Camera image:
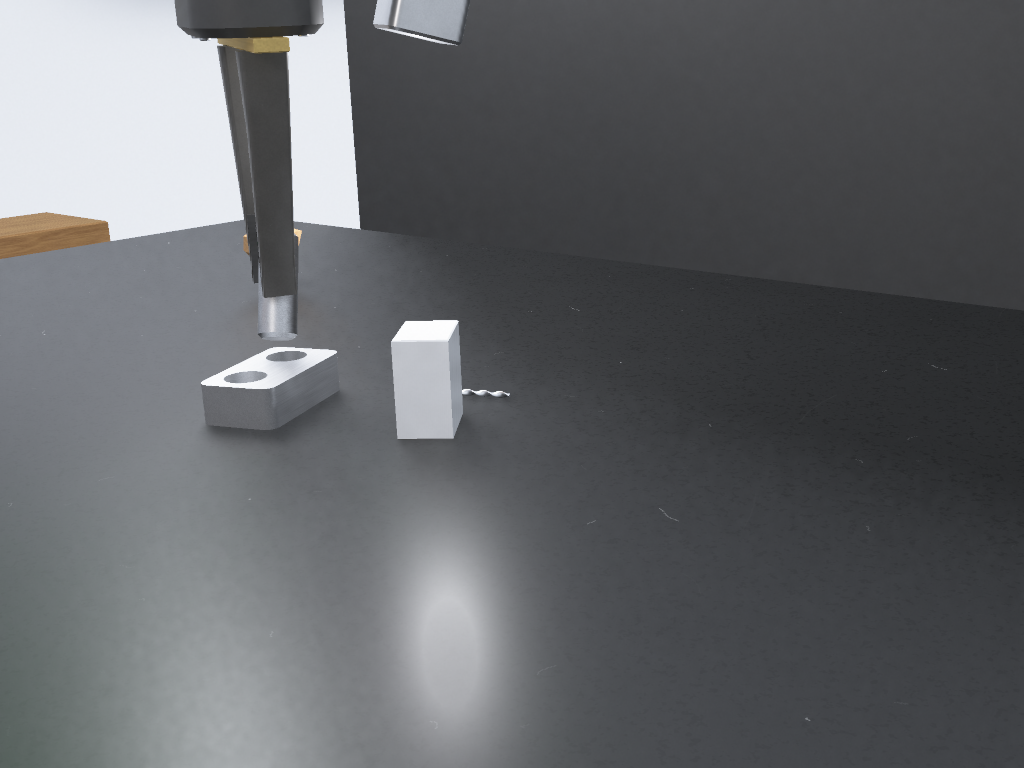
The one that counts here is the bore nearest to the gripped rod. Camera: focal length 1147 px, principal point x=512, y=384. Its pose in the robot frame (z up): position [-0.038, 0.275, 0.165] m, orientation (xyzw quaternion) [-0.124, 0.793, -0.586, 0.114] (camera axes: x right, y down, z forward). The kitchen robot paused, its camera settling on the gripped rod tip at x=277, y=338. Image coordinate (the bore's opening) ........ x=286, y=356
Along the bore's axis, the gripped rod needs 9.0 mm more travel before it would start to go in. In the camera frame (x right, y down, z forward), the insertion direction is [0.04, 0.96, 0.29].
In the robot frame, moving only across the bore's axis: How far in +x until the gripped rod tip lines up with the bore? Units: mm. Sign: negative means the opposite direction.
-3.3
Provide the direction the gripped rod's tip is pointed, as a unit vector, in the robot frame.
[-0.09, 0.36, -0.93]
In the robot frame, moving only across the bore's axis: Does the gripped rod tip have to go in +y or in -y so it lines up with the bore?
-y
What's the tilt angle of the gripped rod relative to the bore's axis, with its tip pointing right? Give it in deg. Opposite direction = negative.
-6
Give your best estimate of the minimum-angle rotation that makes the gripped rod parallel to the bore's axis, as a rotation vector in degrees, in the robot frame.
[-21, -6, 0]
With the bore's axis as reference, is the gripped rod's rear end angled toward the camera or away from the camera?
away
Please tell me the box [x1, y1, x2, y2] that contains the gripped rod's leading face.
[261, 336, 293, 340]
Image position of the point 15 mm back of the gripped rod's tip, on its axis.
x=277, y=308
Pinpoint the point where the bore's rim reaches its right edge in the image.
x=306, y=354
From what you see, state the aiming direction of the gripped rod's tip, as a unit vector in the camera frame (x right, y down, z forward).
[0.00, 1.00, -0.09]
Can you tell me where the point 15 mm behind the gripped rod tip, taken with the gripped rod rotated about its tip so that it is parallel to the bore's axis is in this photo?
x=274, y=309
